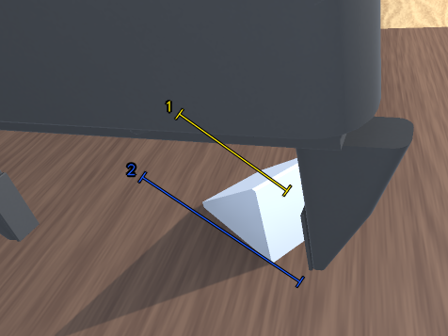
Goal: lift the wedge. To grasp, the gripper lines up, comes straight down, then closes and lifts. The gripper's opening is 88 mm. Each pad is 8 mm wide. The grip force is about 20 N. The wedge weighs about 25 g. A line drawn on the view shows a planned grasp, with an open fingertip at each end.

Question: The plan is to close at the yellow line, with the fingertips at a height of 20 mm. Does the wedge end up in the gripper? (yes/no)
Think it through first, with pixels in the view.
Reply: Open fingertips: (179, 114) and (287, 190)
Way in: a finger hits the wedge at (296, 164).
Answer: no
